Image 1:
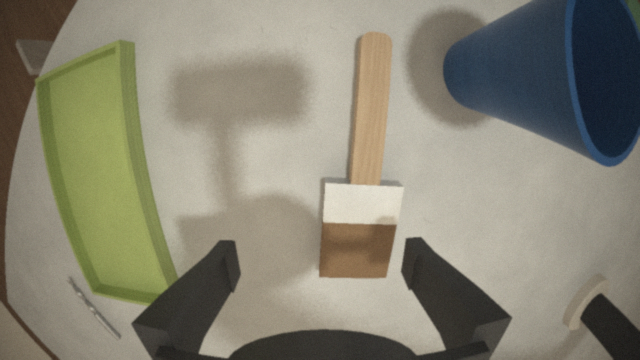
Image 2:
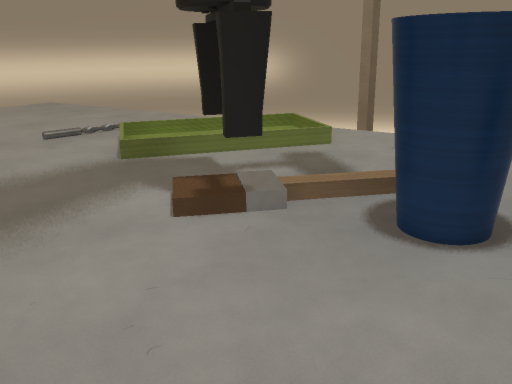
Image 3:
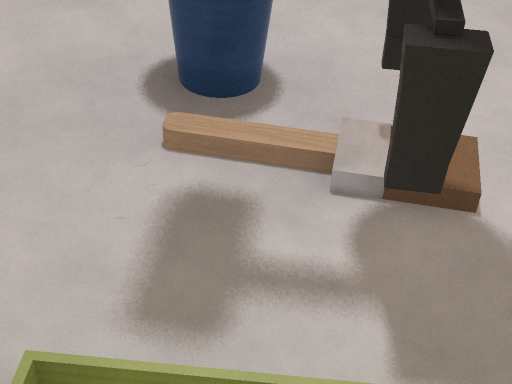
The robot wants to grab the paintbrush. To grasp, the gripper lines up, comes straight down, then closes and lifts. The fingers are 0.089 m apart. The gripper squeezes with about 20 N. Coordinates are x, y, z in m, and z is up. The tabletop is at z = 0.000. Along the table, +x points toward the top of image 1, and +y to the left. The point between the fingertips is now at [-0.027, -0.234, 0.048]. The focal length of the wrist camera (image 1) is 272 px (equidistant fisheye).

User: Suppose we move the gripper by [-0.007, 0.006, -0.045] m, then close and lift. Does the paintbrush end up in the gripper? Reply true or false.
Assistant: false
